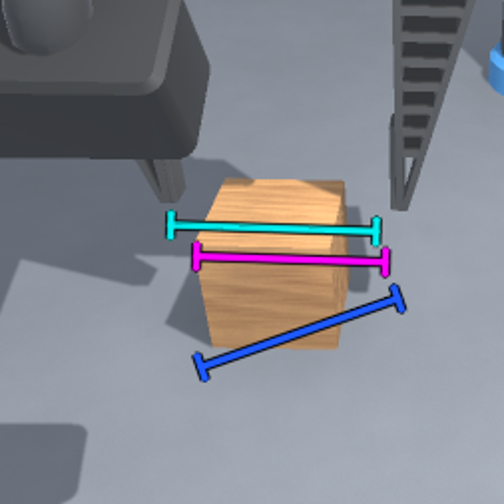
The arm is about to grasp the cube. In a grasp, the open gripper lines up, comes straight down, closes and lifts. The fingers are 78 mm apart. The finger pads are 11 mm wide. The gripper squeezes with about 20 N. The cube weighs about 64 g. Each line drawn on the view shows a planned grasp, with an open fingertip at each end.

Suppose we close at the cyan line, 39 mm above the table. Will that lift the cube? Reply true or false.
true
